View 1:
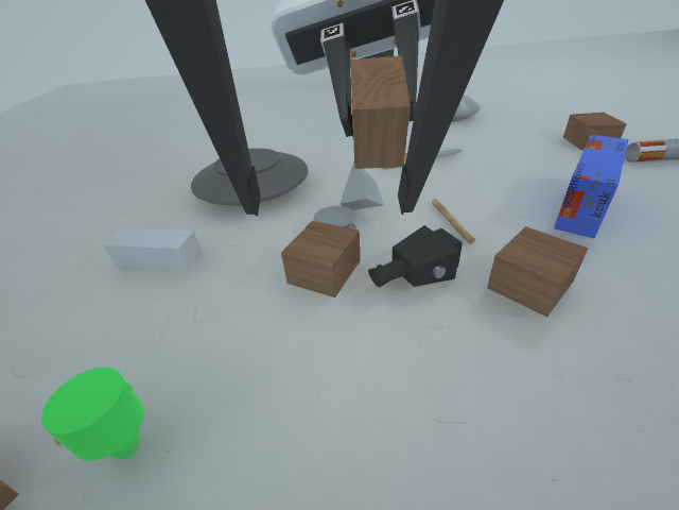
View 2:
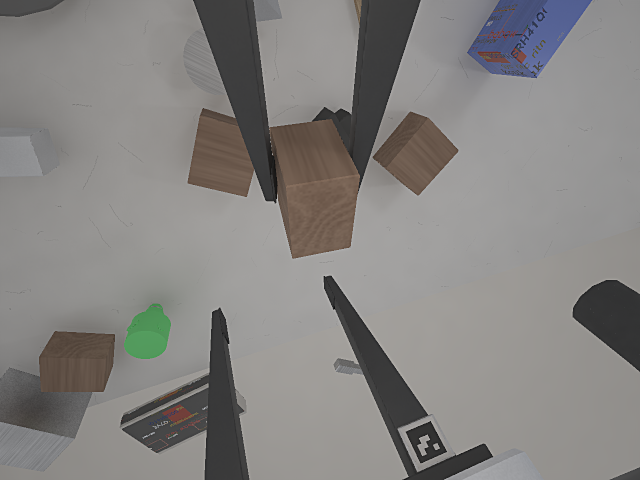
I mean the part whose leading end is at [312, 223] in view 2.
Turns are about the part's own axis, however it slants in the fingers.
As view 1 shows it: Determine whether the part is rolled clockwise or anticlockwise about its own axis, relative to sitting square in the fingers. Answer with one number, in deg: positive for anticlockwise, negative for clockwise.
-13
